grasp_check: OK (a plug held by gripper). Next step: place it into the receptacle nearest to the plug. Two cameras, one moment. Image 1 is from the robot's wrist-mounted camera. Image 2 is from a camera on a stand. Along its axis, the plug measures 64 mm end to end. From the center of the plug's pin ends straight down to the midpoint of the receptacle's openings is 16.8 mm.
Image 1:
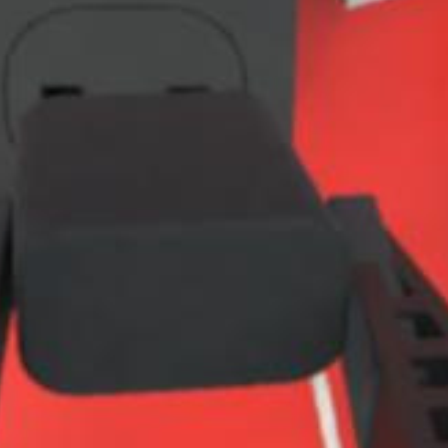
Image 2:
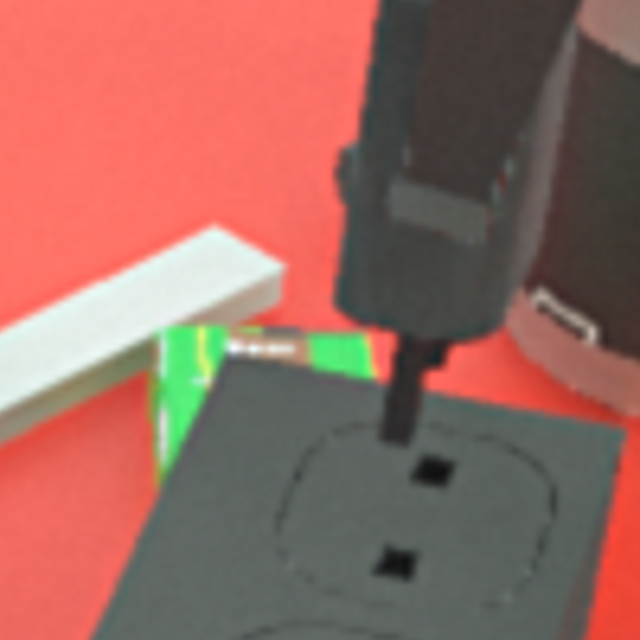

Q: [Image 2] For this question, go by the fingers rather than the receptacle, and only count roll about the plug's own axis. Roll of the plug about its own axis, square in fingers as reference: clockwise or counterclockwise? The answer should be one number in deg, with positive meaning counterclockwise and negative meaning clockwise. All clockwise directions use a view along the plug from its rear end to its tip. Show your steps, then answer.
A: Across its tip, its midline runs from [400, 394] to [430, 400]
Square in the fingers, that would run from [400, 394] to [430, 400]
So it's rolled about 0°
Answer: 0
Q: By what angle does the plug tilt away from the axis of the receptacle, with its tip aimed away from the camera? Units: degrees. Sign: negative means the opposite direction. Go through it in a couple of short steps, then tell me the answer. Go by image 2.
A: Tip at [415, 397]
20 mm back along its center line: [437, 261]
If it were straight, that would be at [435, 269]
The difference has a component of 8.9 px away from the camera
At about 4.23 px/mm, that's 8.9 / 4.23 = 2.1 mm
Its rear end leans asin(2.1 / 20) = 6° that way, so its tip points towards the camera
Answer: -6
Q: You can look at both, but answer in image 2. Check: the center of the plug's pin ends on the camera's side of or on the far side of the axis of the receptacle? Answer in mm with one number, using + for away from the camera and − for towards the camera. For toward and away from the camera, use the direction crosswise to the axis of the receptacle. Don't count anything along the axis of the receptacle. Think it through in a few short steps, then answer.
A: Image 2: tip at [415, 397], receptacle at [416, 515]
Image 1: tip at [136, 119], receptacle at [124, 100]
Let g be the gap along the axis, d the offset away from image 2's camera, and s the offset to the right in image 2
s ≈ -2.5 mm
In image 2 it looks 15.2 mm out along the axis: 0.81 g + 0.58 d = 15.2
In image 1 it looks 2.1 mm across the axis (right is positive): 0.98 d + 0.21 s = 2.1
Solving: g = 16.8 mm, d = 2.7 mm
Answer: 2.7
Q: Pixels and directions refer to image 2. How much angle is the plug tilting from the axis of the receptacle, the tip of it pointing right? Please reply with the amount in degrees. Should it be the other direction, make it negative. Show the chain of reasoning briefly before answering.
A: Tip at [415, 397]
20 mm back along its center line: [437, 261]
If it were straight, that would be at [435, 269]
The difference has a component of 1.4 px right
At about 7.95 px/mm, that's 1.4 / 7.95 = 0.2 mm
Its rear end leans asin(0.2 / 20) = 1° that way, so its tip points left
Answer: -1
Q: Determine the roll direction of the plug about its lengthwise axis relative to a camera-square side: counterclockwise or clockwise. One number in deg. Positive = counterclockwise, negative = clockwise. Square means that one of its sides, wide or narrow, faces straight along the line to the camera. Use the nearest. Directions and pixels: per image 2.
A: -7
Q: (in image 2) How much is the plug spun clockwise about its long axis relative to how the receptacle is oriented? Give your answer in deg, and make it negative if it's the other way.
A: 0
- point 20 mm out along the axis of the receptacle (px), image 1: [121, 142]
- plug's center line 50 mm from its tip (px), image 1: [172, 259]
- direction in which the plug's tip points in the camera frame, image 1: [-0.11, -0.23, 0.97]
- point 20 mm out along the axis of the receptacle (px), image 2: [435, 391]
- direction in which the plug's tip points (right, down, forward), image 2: [0.00, 0.81, 0.59]
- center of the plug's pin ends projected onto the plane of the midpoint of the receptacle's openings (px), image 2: [399, 501]
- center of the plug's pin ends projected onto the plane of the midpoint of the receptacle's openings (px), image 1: [138, 85]
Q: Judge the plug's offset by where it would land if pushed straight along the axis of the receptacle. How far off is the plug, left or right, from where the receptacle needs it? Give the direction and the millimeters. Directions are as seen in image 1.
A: 2.2 mm right
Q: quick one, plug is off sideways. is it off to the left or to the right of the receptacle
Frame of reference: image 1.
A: to the right
